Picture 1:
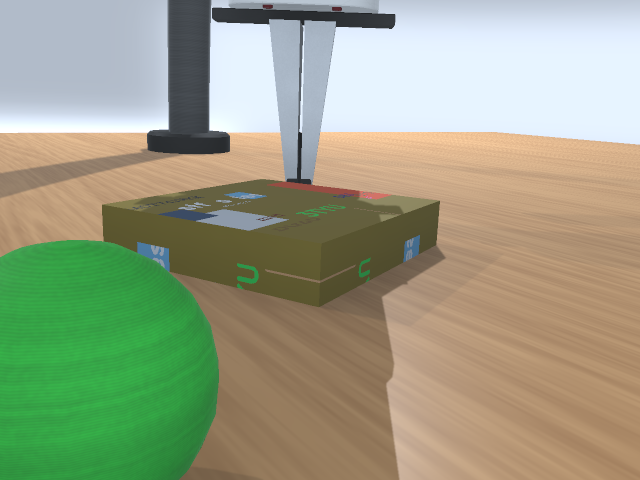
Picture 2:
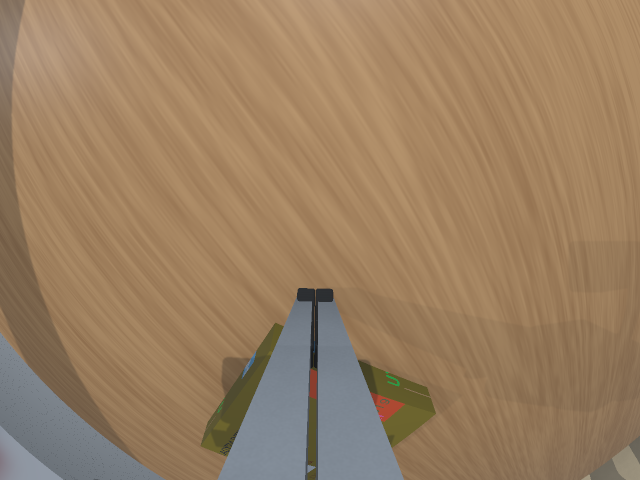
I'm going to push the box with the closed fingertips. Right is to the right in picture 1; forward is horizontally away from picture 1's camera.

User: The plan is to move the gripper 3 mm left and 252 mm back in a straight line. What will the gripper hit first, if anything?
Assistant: The box
